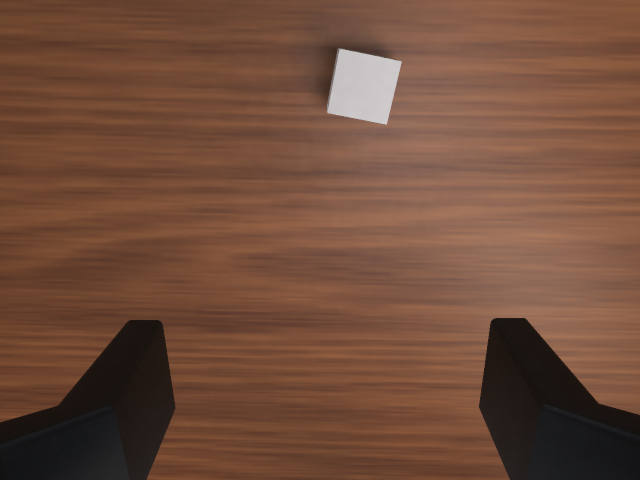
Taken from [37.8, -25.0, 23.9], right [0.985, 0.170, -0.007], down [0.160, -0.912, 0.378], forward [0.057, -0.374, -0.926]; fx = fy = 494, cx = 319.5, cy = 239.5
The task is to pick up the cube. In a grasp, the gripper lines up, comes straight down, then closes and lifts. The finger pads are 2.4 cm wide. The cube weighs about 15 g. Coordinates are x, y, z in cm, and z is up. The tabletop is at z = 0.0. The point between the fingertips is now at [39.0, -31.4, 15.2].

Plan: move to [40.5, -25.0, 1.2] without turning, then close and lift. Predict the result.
It's held firmly, and lifts cleanly.

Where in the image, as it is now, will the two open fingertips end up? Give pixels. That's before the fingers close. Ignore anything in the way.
[307, 51] and [463, 50]

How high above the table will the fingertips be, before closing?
1.2 cm

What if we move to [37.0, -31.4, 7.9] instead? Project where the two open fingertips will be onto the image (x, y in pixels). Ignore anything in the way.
[171, 229] and [364, 228]

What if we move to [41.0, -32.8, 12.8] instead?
[267, 365] and [514, 364]
